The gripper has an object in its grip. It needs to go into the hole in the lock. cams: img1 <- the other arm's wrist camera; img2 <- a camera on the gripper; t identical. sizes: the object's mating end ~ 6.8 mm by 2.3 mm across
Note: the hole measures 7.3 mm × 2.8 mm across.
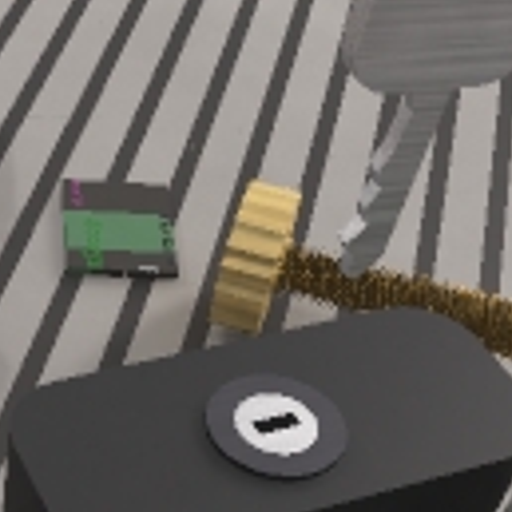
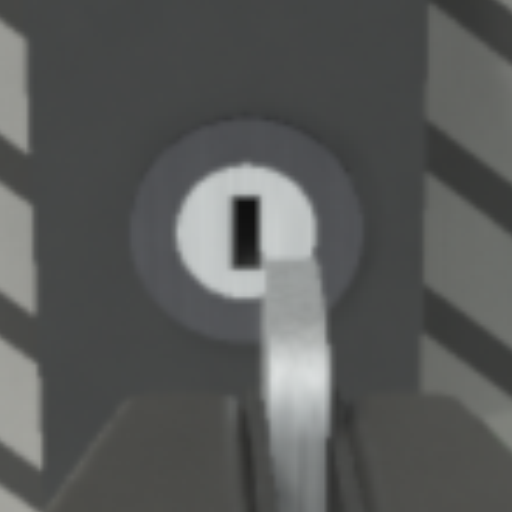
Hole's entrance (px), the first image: (276, 423)
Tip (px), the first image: (349, 271)
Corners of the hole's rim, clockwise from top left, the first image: (251, 422), (292, 412), (301, 424), (259, 435)
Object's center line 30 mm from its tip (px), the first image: (434, 59)
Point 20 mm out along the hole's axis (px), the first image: (308, 321)
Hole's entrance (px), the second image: (246, 232)
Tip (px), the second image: (277, 314)
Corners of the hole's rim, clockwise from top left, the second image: (230, 194), (261, 194), (261, 269), (231, 270)
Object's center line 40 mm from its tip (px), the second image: (290, 477)
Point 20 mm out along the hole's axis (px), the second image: (249, 301)
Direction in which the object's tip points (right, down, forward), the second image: [0.03, -0.28, 0.96]
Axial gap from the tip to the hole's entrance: 30 mm
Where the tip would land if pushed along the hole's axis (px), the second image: (270, 208)
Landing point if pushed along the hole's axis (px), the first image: (296, 430)
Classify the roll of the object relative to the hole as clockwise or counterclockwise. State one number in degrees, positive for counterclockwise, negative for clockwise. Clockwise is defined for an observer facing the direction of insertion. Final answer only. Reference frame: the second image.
-1
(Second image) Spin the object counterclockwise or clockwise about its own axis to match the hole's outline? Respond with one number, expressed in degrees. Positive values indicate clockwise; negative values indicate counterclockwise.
-1
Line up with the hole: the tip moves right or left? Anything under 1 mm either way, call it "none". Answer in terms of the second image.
Left
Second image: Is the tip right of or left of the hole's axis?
Right
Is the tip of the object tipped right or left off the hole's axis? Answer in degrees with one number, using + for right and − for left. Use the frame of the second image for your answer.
0
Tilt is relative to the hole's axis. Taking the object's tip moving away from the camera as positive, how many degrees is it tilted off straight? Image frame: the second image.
4°
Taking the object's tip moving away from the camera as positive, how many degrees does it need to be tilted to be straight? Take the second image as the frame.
-4°
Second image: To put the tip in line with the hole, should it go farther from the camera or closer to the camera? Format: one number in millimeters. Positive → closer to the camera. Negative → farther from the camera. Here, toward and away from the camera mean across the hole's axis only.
-2
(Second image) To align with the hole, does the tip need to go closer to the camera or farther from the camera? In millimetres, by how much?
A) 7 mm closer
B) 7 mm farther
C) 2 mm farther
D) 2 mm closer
C
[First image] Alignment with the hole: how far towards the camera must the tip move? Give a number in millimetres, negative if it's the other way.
0
